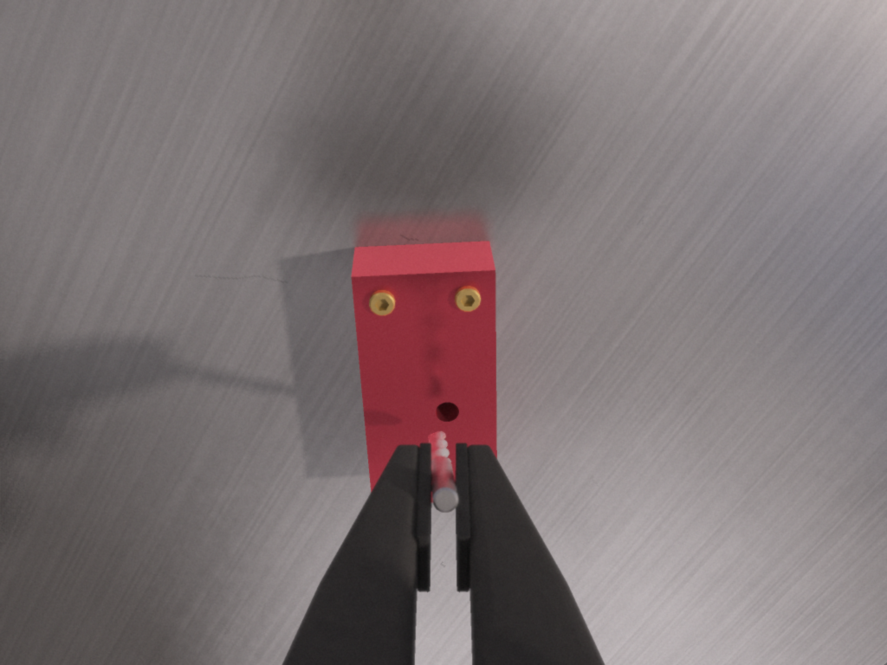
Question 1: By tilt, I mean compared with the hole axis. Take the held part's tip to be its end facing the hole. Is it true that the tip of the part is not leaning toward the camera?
Yes
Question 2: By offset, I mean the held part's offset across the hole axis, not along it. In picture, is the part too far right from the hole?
No
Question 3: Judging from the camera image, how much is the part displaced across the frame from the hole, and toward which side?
2.4 mm toward the left
